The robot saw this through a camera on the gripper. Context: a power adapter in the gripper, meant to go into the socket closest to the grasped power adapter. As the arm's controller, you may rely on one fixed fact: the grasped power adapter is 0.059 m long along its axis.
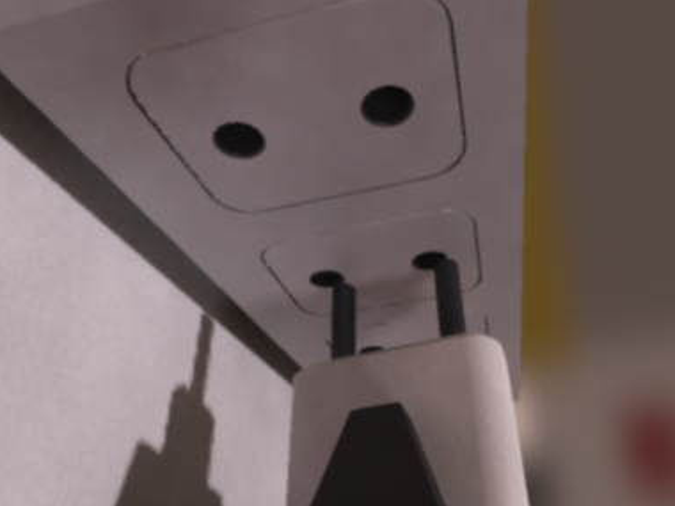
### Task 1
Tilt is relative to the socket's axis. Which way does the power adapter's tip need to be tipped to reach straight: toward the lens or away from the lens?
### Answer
Toward the lens, by 11°.

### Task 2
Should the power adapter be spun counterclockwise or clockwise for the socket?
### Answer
Clockwise

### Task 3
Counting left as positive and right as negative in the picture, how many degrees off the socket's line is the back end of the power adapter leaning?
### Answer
2°

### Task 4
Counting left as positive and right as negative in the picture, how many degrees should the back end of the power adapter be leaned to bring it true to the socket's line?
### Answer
-2°

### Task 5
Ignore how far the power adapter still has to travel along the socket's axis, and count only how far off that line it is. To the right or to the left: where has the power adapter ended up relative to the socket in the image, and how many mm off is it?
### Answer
To the right, 2.8 mm

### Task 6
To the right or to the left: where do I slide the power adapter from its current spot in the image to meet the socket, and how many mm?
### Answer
To the left, 2.8 mm

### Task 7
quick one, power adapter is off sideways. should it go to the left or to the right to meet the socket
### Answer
to the left
